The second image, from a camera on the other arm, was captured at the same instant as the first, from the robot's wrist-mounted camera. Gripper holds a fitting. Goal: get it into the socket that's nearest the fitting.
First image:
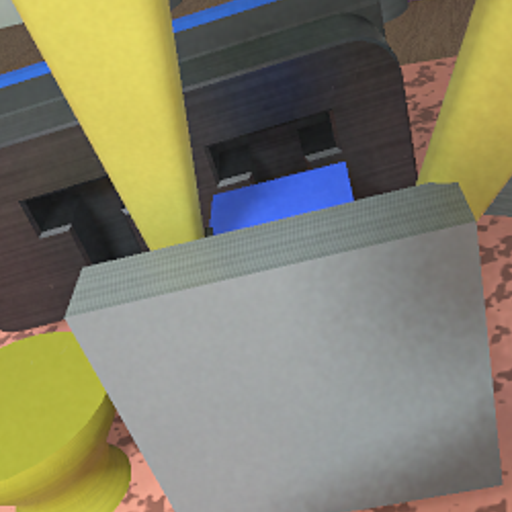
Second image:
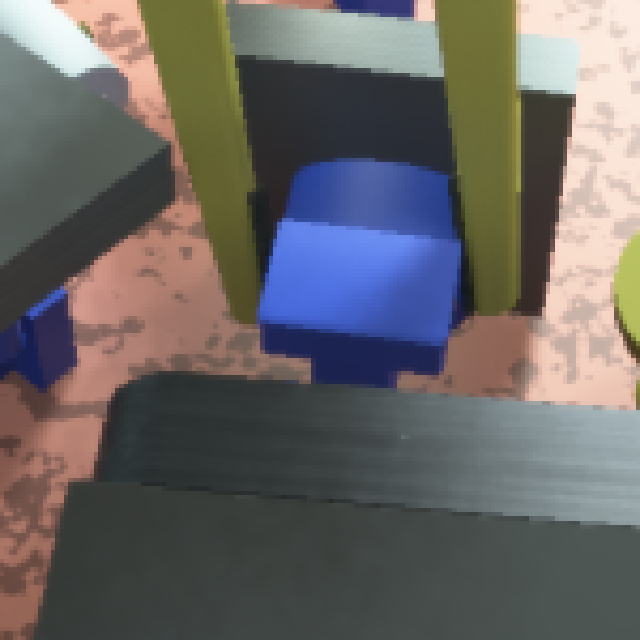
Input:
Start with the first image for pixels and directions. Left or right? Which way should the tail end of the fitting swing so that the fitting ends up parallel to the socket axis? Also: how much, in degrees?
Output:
Right, 4°
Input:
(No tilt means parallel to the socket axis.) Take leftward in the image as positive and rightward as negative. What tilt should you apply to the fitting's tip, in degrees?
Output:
4°
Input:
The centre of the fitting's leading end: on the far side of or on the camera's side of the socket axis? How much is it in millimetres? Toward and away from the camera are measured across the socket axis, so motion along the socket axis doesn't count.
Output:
Far side, 0.1 mm
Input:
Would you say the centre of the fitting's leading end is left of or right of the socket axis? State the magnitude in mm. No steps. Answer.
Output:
Right, 0.3 mm
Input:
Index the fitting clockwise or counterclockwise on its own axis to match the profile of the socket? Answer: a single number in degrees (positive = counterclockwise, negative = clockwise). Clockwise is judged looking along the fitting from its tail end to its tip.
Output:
0
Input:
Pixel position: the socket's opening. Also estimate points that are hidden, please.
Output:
[284, 186]
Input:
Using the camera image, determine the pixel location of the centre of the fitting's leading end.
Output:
[294, 232]
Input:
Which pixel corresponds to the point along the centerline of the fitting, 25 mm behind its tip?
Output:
[298, 298]
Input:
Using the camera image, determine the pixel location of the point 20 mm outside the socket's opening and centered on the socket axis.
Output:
[292, 227]
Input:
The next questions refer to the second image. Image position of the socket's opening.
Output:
[337, 508]
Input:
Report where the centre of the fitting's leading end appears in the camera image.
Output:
[349, 389]
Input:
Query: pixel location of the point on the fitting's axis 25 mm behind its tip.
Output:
[373, 268]
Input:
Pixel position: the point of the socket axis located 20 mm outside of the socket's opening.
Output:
[350, 400]
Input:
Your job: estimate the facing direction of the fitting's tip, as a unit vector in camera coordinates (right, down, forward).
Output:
[-0.20, 0.78, -0.59]
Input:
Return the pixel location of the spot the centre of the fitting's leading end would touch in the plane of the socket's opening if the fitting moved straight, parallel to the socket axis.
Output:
[335, 508]
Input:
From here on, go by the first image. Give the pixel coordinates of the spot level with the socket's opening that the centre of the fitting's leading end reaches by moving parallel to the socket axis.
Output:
[285, 186]
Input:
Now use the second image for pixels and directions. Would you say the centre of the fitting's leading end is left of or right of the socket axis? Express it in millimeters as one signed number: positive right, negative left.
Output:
-0.3
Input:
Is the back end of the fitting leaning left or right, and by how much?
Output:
Right, 4°
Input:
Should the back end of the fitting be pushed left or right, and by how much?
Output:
Left, 4°
